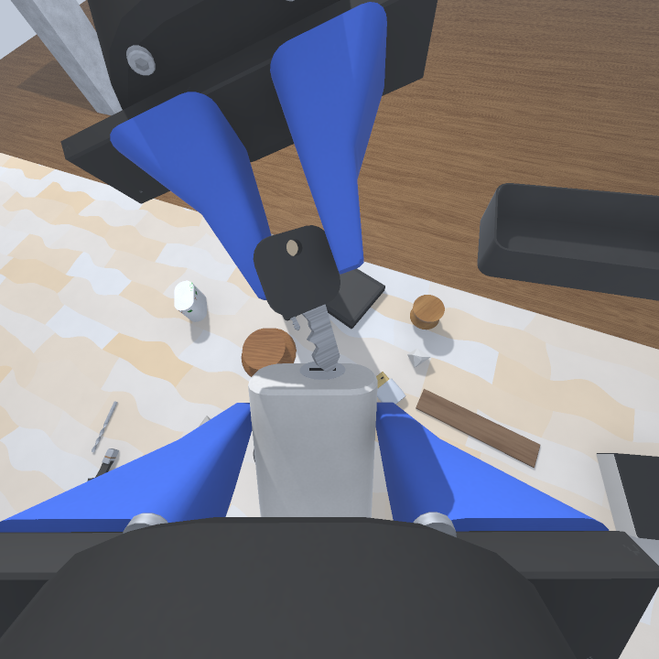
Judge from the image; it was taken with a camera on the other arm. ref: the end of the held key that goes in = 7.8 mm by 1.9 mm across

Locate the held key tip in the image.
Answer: [329, 369]
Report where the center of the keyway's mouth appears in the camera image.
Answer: [322, 369]
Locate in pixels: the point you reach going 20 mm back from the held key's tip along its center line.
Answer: [309, 304]
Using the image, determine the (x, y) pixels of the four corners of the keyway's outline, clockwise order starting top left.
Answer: [309, 368], [335, 367], [335, 370], [309, 370]
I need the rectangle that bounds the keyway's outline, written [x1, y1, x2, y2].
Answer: [309, 367, 335, 370]
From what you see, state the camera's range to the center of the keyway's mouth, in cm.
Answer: 8.6 cm
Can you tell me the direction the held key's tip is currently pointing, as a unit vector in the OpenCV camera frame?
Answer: [0.26, 0.90, 0.35]
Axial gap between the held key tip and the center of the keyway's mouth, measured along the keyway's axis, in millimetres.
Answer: 2.0 mm
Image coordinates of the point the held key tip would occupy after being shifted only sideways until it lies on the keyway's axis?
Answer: [322, 363]
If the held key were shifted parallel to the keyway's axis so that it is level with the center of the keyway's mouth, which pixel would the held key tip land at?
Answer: [329, 376]
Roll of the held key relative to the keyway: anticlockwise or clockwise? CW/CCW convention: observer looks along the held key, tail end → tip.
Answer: anticlockwise
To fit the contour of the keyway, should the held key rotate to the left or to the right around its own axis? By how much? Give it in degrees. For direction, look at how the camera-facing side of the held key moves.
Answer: 28 deg left
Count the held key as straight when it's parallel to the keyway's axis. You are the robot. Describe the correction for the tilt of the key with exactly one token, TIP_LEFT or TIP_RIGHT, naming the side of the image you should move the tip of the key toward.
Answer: TIP_LEFT
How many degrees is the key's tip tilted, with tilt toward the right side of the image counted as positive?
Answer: 15°
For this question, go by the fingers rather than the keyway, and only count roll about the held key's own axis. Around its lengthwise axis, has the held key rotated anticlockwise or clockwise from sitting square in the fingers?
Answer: anticlockwise
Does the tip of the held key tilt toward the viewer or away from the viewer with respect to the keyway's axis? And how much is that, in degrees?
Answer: 5 deg away
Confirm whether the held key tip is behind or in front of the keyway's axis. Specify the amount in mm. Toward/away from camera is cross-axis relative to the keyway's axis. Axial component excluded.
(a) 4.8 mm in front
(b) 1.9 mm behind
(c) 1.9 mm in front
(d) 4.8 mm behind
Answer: a
